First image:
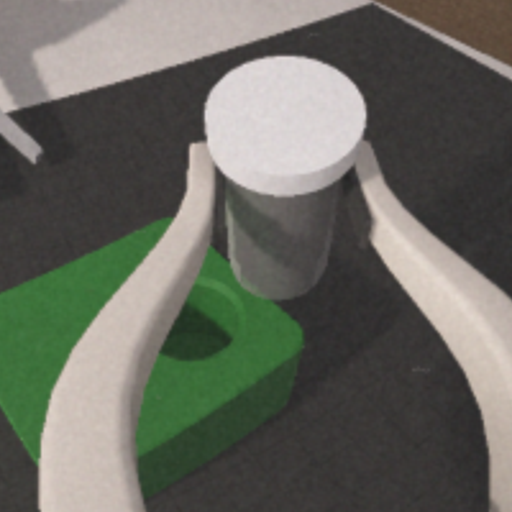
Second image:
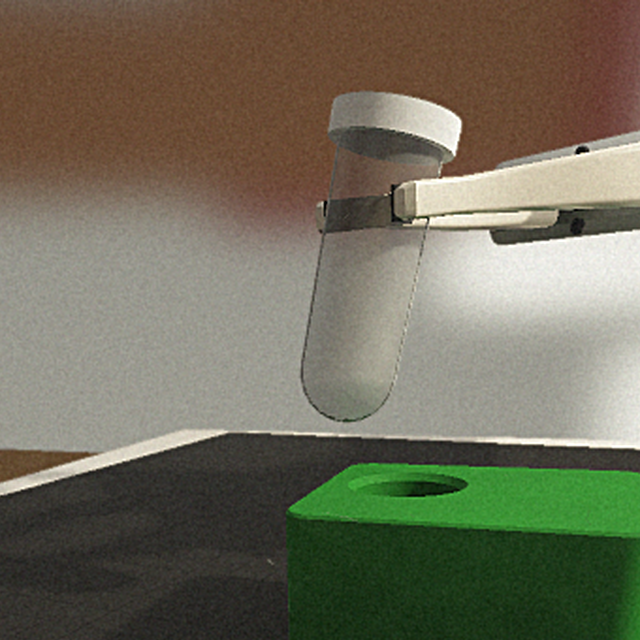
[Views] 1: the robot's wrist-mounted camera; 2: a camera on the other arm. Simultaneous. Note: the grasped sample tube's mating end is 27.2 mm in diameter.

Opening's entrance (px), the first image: x=191, y=316
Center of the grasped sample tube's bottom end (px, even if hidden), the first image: x=277, y=274
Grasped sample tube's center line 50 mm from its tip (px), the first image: x=282, y=178
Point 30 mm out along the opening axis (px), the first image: x=191, y=258
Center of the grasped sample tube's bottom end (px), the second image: x=338, y=420
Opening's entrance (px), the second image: x=407, y=483
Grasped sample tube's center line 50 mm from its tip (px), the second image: x=376, y=223
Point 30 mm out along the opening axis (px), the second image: x=412, y=366
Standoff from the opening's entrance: 15.0 mm
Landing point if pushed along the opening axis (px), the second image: x=338, y=473
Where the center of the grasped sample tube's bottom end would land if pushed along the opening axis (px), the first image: x=273, y=302
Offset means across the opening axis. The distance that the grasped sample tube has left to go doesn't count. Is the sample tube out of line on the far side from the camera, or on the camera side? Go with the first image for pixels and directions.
On the far side from the camera, 7.8 mm.
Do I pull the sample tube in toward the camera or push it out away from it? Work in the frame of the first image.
Pull it in toward the camera, 7.8 mm.
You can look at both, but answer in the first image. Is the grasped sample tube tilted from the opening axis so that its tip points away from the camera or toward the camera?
Away
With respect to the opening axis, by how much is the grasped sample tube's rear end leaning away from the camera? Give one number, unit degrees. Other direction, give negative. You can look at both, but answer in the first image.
-11
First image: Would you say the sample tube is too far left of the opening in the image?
No
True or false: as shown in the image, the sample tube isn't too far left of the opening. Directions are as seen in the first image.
True
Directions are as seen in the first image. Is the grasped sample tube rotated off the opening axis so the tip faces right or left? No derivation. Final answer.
Right
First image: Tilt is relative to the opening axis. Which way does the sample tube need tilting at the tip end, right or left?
Left
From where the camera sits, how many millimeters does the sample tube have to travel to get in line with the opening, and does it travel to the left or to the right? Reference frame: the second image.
19.7 mm, to the right
